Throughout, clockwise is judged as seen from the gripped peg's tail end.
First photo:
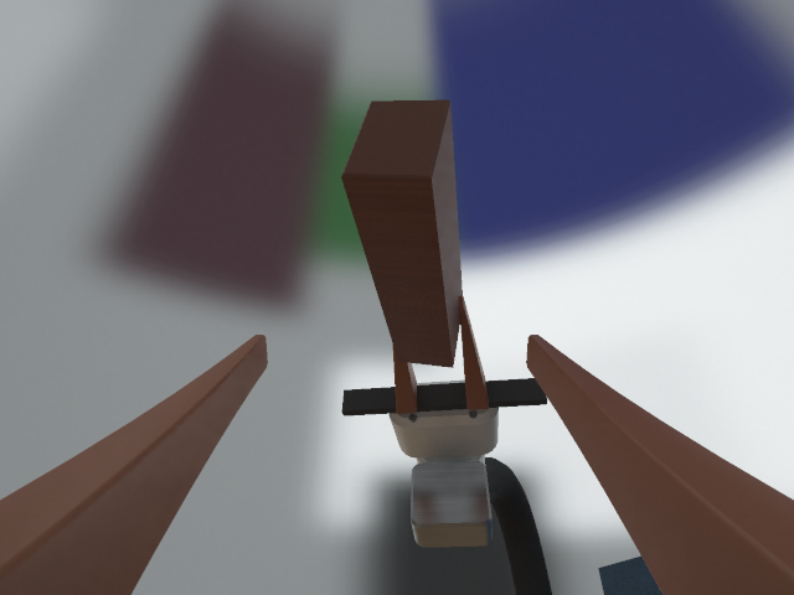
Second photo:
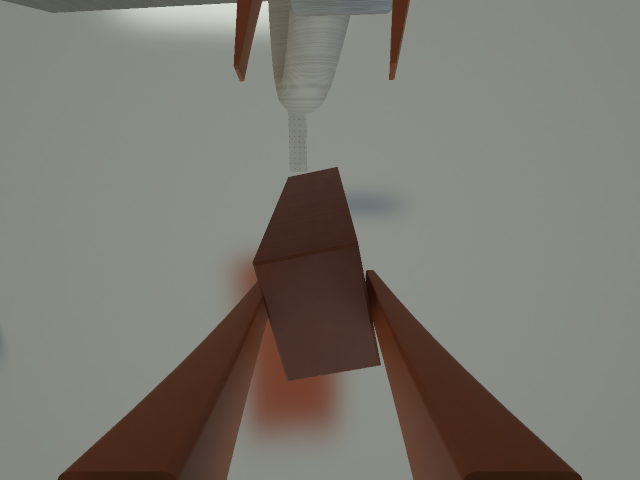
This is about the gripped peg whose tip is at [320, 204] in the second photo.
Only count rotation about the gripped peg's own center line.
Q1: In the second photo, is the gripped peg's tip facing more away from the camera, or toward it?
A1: away
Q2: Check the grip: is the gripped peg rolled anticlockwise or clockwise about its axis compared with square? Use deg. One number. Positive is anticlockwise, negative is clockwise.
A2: 12
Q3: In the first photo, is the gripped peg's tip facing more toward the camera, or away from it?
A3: toward
